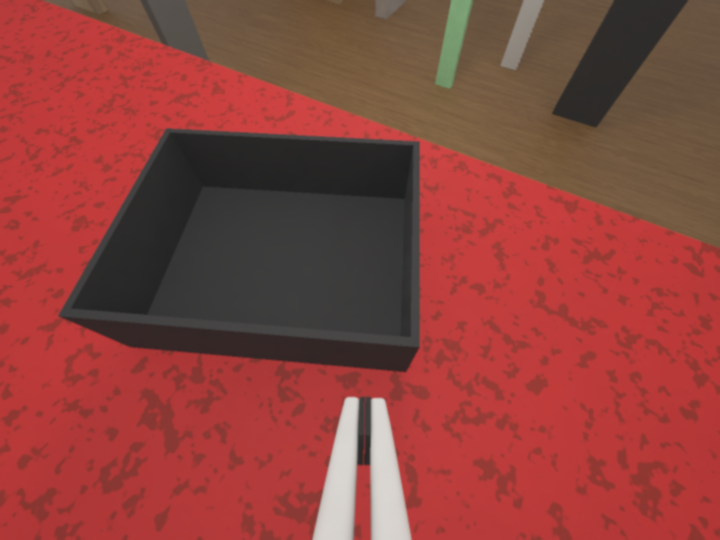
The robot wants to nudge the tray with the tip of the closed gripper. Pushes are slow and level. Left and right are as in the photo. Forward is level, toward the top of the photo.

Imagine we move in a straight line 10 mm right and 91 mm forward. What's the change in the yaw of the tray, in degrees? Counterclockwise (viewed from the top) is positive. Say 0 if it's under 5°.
29

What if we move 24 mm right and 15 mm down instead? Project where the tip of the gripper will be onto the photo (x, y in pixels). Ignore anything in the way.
[419, 413]

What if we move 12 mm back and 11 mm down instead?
[364, 443]

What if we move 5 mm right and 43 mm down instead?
[374, 418]

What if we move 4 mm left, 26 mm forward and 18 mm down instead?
[355, 356]

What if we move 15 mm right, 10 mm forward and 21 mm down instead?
[396, 391]
